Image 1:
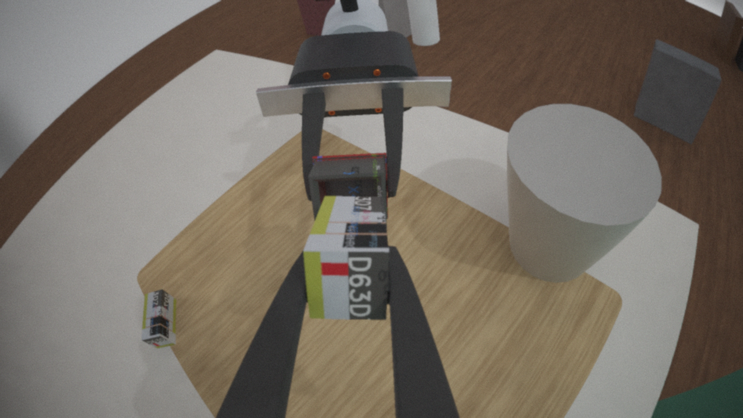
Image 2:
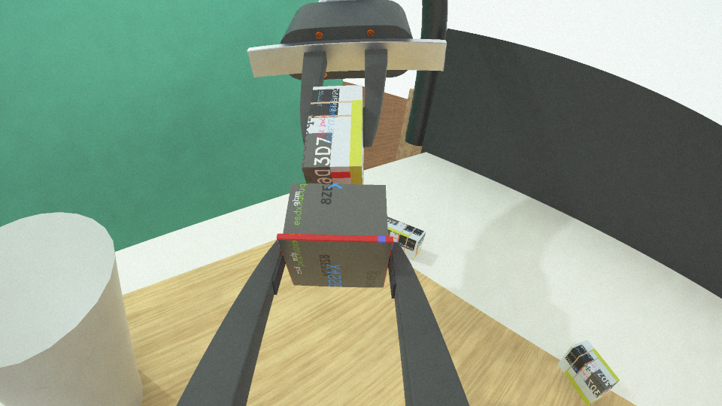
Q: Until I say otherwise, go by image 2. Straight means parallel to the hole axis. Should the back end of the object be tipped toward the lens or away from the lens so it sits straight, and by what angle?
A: Away from the lens, 7°
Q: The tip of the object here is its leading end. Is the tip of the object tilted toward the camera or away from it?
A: away
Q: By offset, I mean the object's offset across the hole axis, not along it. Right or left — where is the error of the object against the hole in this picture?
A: Left
